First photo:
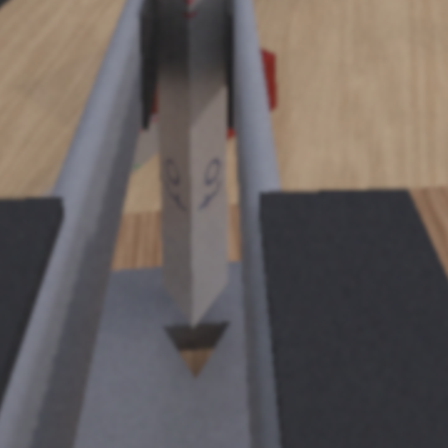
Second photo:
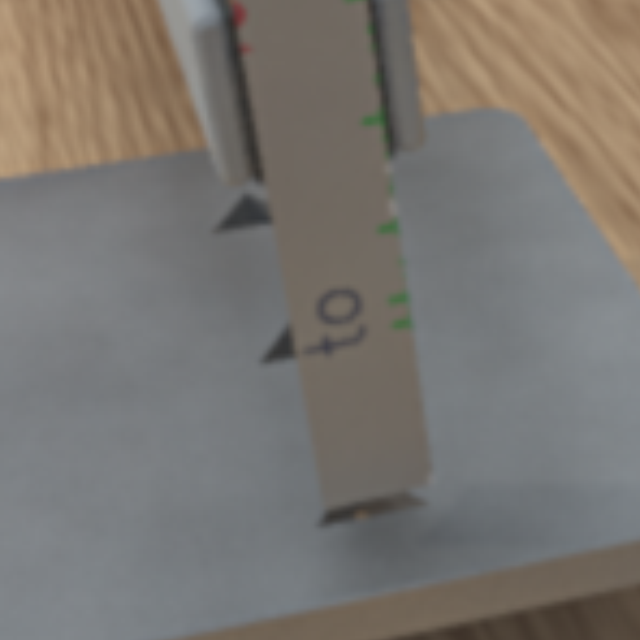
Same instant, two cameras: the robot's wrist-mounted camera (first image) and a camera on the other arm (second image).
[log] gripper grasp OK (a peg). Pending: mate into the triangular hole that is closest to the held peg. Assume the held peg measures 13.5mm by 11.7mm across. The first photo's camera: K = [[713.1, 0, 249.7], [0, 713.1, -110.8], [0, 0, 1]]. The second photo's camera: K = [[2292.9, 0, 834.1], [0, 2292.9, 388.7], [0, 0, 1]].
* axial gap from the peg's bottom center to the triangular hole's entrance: 5.9 mm
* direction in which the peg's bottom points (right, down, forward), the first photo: [0.00, 0.98, 0.17]

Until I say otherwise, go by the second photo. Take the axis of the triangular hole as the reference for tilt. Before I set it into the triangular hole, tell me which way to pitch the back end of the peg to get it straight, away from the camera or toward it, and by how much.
Away from the camera by 6°

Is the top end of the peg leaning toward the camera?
Yes
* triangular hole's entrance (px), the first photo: (196, 341)
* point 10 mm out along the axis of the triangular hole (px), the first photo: (193, 300)
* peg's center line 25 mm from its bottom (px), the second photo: (345, 310)
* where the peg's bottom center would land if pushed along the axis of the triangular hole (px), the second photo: (377, 518)
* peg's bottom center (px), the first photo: (194, 297)

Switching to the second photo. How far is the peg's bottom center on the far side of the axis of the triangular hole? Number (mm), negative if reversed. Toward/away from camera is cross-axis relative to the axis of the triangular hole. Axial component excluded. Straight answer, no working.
-4.6

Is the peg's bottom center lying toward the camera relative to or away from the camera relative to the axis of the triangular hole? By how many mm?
4.6 mm toward
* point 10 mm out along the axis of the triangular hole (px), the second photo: (359, 430)
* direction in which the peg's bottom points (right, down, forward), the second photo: [0.00, 0.80, 0.61]

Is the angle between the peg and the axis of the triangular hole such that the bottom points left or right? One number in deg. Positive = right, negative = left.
2

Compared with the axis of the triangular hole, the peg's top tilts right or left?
left

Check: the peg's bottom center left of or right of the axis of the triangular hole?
right
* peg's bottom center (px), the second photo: (372, 478)
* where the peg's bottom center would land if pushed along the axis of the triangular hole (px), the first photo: (196, 321)
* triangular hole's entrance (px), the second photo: (367, 498)

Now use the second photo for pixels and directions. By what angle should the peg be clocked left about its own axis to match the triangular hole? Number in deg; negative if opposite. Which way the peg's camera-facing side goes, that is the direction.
0
